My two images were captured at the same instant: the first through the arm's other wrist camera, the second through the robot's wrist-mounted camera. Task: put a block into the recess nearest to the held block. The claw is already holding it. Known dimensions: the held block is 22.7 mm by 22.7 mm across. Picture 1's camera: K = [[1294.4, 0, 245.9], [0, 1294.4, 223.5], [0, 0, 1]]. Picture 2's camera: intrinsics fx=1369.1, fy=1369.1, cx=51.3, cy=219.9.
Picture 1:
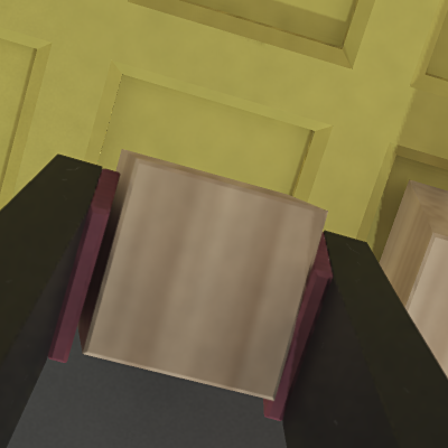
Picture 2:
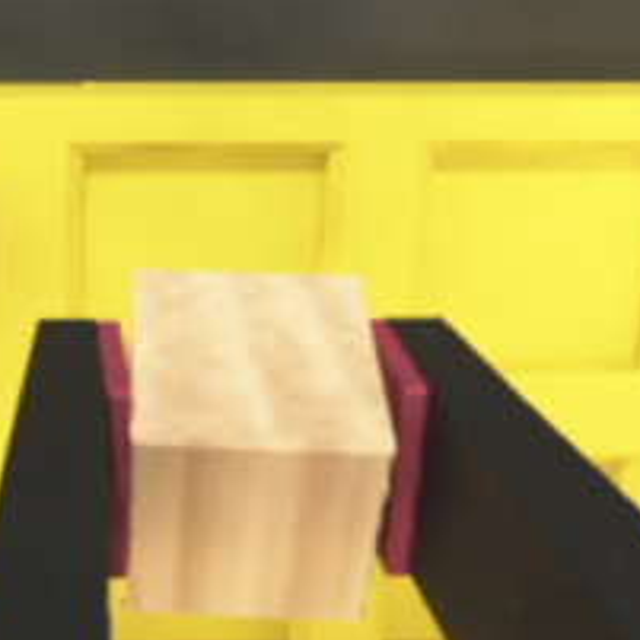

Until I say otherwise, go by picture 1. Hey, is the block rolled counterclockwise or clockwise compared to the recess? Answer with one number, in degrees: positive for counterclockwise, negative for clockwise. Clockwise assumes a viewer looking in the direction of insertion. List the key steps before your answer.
Across its leading end, its midline runs from (160, 333) to (204, 174)
Matched to the recess, that would run from (160, 333) to (204, 174)
So it's rolled about 0°
Answer: 0
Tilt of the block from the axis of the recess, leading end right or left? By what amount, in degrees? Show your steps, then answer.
Leading end at (182, 254)
20 mm back along its center line: (201, 275)
If it were straight, that would be at (176, 313)
The difference has a component of 21.3 px right
At about 8.55 px/mm, that's 21.3 / 8.55 = 2.5 mm
Its tail end leans asin(2.5 / 20) = 7° that way, so its leading end points left
Answer: Left, 7°
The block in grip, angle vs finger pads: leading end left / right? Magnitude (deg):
Left, 4°
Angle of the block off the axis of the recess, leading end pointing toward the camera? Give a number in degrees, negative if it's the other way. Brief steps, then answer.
Leading end at (182, 254)
20 mm back along its center line: (201, 275)
If it were straight, that would be at (176, 313)
The difference has a component of 37.4 px toward the camera
At about 7.93 px/mm, that's 37.4 / 7.93 = 4.7 mm
Its tail end leans asin(4.7 / 20) = 14° that way, so its leading end points away from the camera
Answer: -14
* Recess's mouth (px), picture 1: (191, 198)
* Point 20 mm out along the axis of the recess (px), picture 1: (186, 243)
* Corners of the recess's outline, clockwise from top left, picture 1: (121, 77), (316, 134), (256, 313), (69, 261)
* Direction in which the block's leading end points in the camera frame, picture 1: [-0.16, -0.10, 0.98]
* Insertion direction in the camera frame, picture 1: [-0.01, -0.32, 0.95]
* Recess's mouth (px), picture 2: (202, 273)
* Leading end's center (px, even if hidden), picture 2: (236, 356)
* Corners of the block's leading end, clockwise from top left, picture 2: (136, 269), (353, 277), (328, 436), (129, 428)
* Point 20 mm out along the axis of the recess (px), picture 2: (226, 342)
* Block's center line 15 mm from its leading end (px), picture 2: (245, 456)
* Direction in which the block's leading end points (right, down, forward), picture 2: [0.05, -0.57, 0.82]
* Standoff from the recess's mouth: 23.9 mm
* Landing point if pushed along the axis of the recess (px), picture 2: (206, 271)
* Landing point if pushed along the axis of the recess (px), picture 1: (187, 199)
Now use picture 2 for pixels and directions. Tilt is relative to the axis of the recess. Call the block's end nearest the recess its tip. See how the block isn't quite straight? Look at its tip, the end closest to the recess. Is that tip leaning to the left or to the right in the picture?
Right
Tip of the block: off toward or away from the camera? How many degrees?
Toward, 12°
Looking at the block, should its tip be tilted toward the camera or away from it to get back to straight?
away
